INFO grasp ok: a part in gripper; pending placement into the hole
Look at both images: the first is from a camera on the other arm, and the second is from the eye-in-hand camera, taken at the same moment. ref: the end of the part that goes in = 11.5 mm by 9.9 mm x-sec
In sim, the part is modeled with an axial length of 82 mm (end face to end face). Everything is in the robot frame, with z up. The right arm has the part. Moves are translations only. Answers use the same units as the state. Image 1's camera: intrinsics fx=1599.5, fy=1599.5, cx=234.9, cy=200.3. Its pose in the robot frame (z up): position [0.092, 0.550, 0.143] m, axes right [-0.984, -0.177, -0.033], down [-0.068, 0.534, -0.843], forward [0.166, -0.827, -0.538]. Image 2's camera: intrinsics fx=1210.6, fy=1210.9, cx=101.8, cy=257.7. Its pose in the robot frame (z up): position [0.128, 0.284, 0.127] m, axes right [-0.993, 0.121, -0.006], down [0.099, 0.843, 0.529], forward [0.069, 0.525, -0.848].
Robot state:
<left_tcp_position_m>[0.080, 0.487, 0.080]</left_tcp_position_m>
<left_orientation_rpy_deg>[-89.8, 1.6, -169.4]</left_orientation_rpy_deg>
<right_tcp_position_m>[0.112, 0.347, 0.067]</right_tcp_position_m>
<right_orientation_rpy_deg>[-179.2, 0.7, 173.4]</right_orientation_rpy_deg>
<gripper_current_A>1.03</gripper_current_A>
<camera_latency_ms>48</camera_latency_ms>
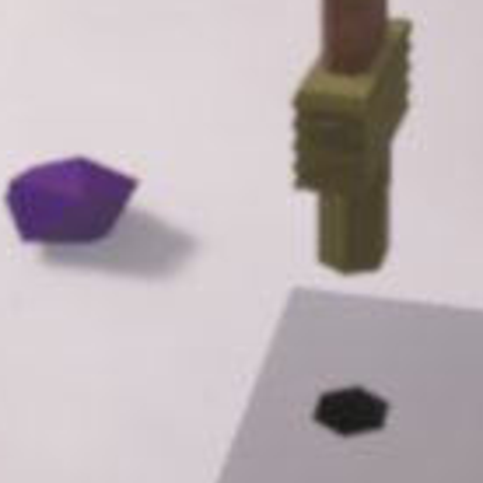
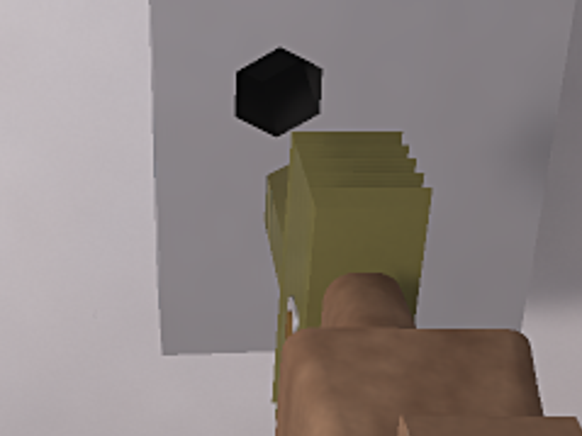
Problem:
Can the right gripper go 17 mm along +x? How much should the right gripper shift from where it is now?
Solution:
[0.017, 0.000, 0.000]
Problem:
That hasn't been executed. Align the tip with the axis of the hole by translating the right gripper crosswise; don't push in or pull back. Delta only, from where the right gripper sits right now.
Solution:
[0.000, 0.000, 0.000]
